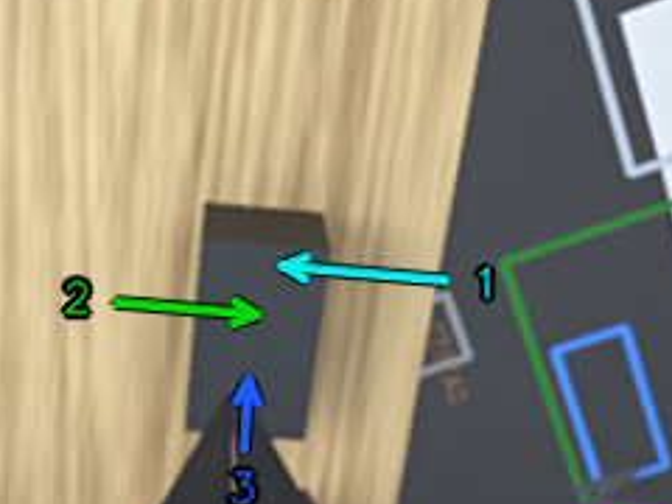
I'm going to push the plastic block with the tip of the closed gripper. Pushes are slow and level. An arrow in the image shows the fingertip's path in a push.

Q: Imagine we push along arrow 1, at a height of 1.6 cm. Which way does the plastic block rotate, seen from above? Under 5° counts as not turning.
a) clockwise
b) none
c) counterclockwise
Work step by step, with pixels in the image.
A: The push goes from (445, 280) to (283, 266).
In the image, it goes mostly left.
The center of mass is at (254, 320).
The push's line passes above the center of mass.
Pushing left, above the center of mass, turns it counterclockwise.
Answer: c
